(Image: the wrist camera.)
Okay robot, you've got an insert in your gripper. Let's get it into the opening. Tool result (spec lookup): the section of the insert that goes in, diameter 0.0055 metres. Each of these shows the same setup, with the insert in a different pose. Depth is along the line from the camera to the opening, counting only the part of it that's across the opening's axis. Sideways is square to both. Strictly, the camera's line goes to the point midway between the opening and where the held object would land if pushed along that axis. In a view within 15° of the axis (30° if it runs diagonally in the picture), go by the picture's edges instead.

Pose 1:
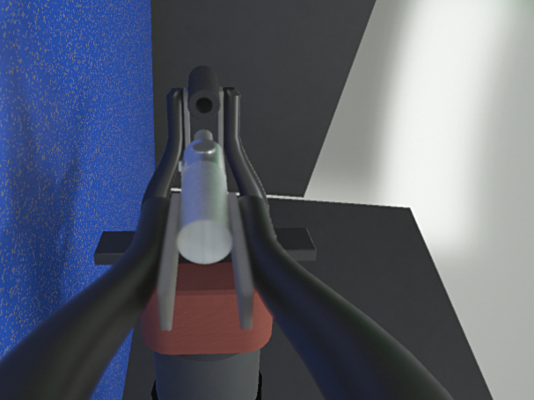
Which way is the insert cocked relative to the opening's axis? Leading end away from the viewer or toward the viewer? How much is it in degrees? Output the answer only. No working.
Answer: Away, 2.6 deg
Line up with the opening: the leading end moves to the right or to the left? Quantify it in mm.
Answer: Right, 0.5 mm
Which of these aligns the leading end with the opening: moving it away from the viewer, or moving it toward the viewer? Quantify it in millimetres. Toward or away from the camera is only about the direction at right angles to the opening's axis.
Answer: Toward, 3.3 mm
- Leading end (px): [203, 137]
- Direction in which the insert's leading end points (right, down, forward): [-0.01, -0.48, 0.88]

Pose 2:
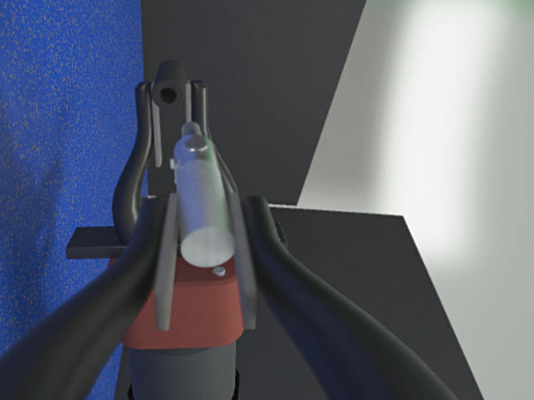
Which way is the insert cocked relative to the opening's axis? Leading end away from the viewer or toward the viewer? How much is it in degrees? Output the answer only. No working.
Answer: Toward, 3.5 deg
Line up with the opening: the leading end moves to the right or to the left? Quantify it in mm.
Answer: Left, 7.9 mm
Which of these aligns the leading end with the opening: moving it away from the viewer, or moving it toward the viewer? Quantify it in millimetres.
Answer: Toward, 2.2 mm
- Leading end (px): [190, 129]
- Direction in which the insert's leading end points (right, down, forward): [-0.11, -0.55, 0.83]

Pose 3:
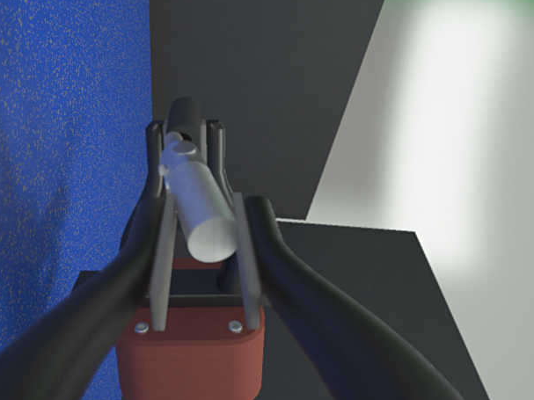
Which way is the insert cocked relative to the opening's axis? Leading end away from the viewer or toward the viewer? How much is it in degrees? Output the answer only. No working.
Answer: Away, 2.5 deg
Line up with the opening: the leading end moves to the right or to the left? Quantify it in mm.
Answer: Right, 3.0 mm
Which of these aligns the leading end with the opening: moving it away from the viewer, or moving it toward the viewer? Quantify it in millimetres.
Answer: Away, 1.1 mm
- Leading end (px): [172, 140]
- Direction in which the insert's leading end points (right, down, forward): [-0.25, -0.45, 0.86]

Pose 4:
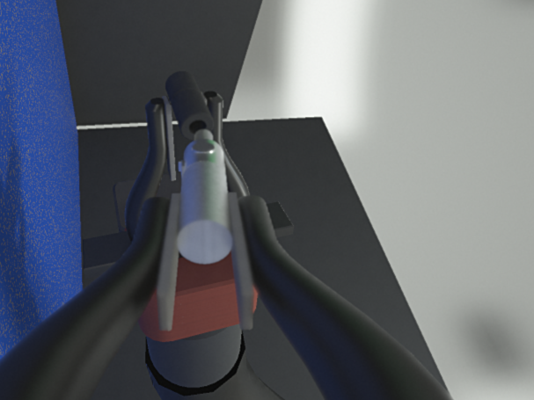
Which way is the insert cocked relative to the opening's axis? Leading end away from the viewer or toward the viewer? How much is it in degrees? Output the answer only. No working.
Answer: Away, 19.0 deg
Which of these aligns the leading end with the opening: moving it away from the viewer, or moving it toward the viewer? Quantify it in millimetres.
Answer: Away, 1.8 mm
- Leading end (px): [203, 137]
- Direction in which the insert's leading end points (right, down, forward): [-0.01, -0.48, 0.88]

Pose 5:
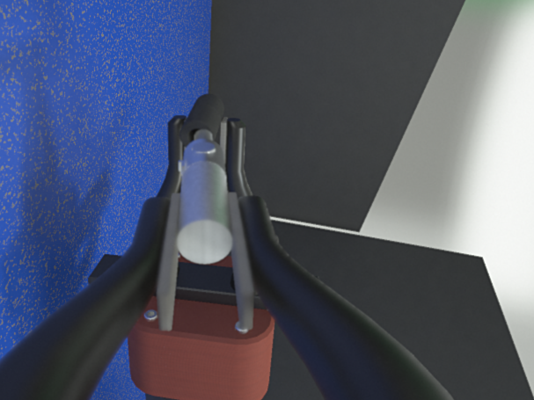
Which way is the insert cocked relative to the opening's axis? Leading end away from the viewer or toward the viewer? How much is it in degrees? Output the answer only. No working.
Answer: Away, 3.4 deg
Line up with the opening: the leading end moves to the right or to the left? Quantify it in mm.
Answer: Left, 1.9 mm
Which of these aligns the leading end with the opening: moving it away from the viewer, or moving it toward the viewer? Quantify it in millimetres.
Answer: Away, 2.3 mm
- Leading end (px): [203, 137]
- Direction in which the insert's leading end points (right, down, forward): [-0.01, -0.48, 0.88]

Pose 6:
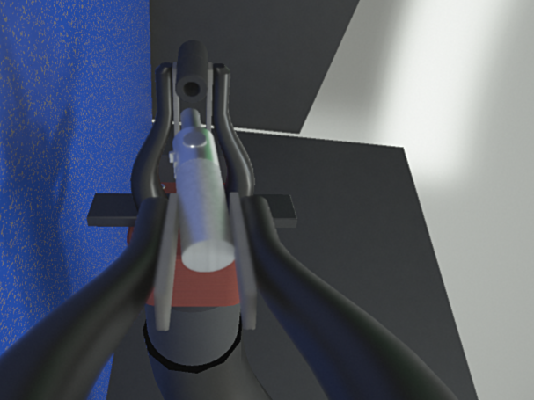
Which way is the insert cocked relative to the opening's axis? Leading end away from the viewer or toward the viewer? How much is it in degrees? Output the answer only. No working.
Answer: Away, 0.1 deg
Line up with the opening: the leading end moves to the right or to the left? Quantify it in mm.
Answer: Right, 0.2 mm
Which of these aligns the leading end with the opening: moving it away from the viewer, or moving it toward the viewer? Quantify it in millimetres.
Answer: Away, 3.4 mm
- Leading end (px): [189, 115]
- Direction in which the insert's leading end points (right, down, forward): [-0.11, -0.66, 0.74]

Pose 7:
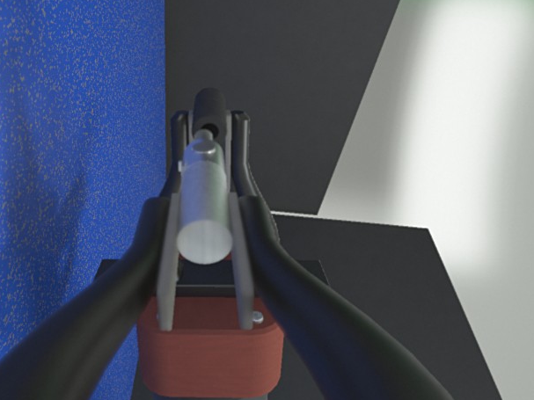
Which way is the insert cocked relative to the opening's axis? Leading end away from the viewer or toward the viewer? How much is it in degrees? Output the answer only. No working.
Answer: Away, 0.8 deg
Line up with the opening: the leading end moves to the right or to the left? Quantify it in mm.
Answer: Right, 1.7 mm
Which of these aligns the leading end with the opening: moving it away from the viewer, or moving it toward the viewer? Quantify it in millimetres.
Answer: Toward, 0.6 mm
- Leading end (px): [203, 137]
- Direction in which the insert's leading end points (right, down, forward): [-0.01, -0.48, 0.88]

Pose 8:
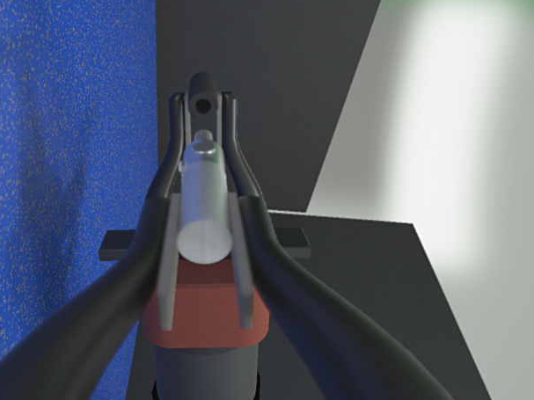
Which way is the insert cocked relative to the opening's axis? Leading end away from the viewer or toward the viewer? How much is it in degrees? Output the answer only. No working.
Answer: 0.0 deg
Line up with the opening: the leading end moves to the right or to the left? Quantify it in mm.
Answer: 0.0 mm
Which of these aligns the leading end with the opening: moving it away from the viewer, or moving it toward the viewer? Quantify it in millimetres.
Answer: 0.0 mm
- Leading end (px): [203, 137]
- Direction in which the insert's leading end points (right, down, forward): [-0.01, -0.48, 0.88]
